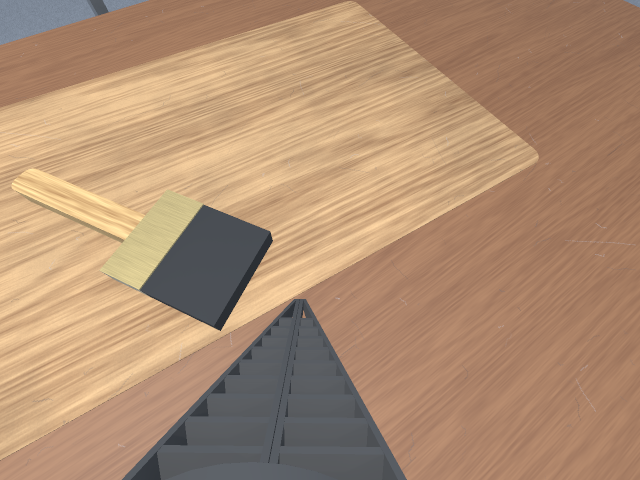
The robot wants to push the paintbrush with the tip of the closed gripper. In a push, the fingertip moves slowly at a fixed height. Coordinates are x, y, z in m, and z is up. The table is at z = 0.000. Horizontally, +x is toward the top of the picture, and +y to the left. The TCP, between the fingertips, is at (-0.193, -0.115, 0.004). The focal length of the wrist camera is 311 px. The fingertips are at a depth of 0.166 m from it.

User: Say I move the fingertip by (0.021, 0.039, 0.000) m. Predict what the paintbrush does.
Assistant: It slides along with almost no turn.
